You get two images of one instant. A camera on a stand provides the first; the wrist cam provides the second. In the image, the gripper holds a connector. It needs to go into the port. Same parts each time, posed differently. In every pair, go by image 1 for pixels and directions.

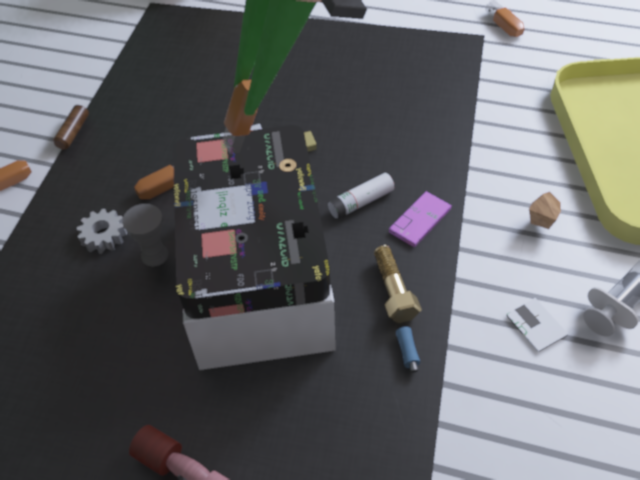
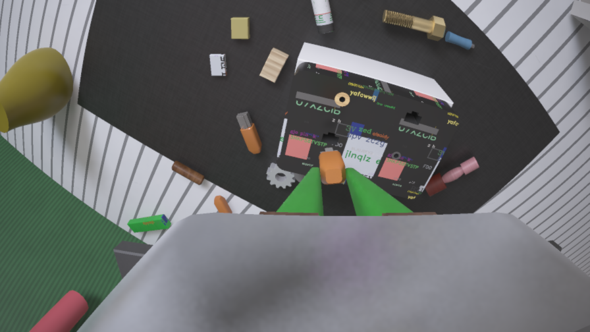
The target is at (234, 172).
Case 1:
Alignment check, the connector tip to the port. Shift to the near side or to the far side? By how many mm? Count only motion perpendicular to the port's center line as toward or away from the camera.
0 mm
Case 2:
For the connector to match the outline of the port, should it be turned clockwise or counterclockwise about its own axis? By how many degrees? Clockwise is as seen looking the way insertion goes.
20 degrees clockwise
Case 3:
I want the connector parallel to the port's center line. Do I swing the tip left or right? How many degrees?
21 degrees right
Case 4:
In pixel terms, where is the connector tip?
(230, 146)
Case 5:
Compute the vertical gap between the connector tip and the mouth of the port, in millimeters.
22

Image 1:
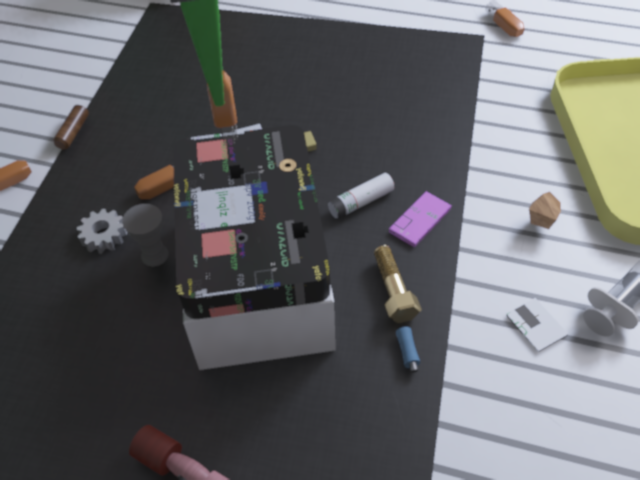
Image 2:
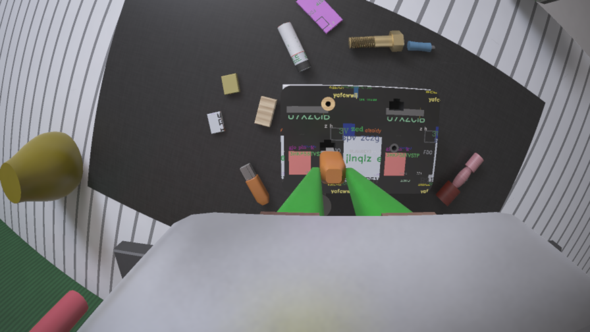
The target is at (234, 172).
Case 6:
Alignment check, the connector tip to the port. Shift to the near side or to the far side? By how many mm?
0 mm
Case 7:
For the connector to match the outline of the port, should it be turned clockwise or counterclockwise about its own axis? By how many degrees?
0 degrees
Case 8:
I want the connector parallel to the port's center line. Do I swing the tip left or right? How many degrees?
0 degrees
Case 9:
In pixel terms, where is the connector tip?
(228, 138)
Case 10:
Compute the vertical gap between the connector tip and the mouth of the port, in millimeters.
29

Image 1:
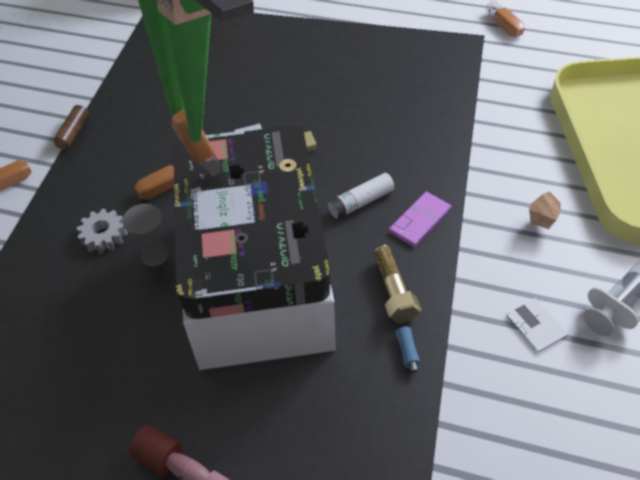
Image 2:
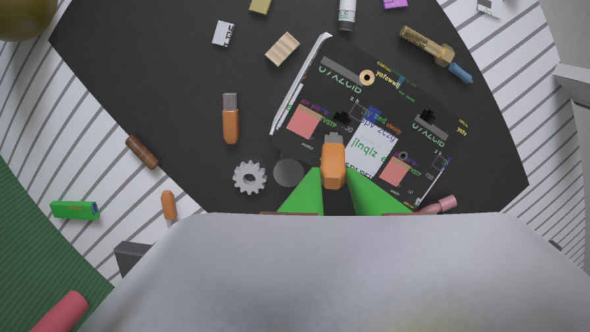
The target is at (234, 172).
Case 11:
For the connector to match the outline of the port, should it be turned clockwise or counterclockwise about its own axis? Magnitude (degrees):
29 degrees clockwise
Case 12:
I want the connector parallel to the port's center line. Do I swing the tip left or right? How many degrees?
15 degrees left
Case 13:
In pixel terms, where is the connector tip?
(212, 169)
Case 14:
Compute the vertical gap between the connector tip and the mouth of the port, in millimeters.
5

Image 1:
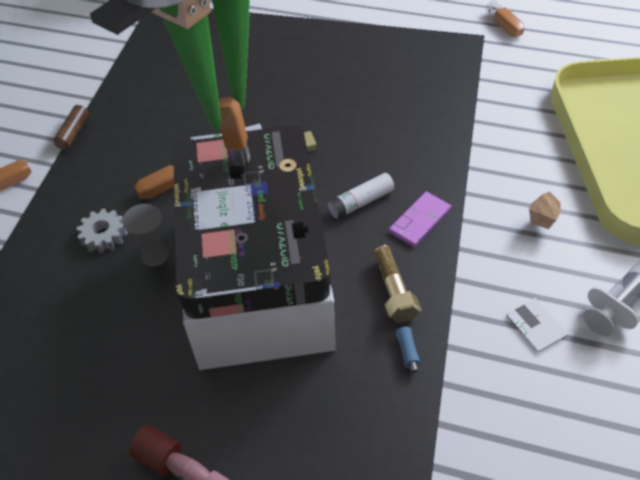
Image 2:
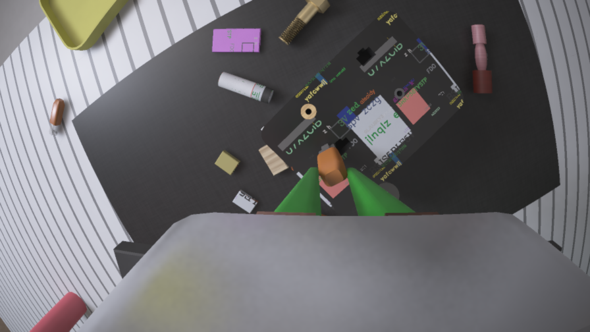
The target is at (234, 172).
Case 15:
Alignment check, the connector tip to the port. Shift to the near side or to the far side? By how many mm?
9 mm to the near side
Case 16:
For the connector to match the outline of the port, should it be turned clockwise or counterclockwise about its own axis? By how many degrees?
14 degrees counterclockwise
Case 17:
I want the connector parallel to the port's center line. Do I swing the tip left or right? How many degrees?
4 degrees left
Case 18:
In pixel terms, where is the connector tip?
(241, 159)
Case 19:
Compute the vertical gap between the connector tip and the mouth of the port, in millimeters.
1

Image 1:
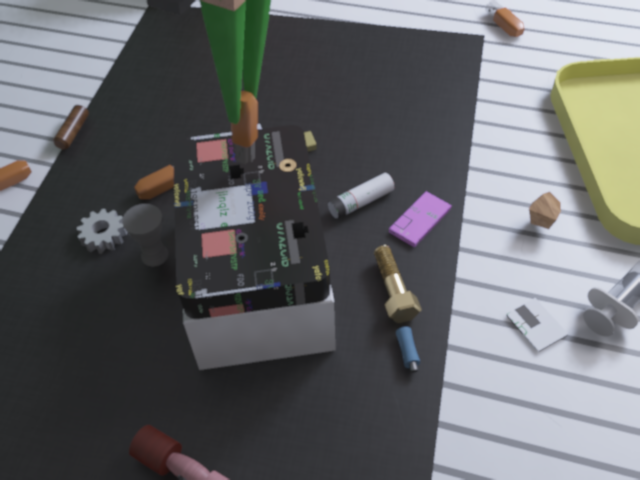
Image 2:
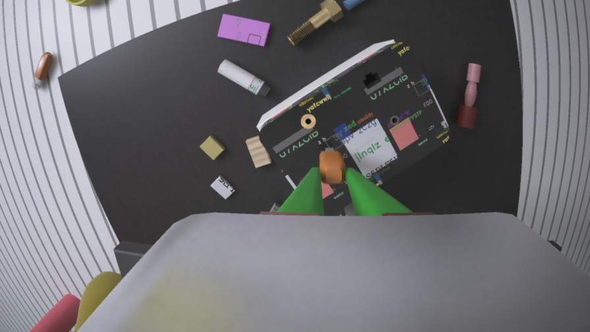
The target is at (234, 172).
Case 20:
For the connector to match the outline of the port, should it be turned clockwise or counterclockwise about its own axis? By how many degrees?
31 degrees counterclockwise
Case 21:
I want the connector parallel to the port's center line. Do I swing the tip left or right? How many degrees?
6 degrees right
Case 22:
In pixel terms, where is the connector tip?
(245, 157)
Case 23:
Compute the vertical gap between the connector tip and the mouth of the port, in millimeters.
11
